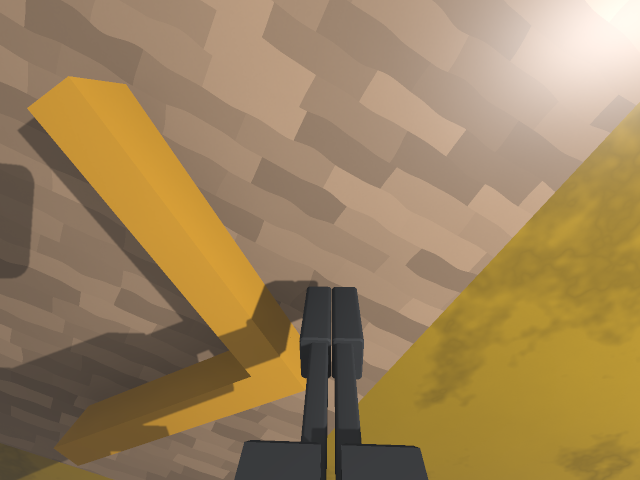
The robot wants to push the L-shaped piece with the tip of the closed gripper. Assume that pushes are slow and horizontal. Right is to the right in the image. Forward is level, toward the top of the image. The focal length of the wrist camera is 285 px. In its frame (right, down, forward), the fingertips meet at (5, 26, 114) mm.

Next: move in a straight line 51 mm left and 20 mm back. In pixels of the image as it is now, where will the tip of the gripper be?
(213, 337)

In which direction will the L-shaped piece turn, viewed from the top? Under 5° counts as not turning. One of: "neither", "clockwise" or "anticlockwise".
neither

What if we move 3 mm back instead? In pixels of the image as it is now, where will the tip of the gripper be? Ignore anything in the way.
(331, 310)
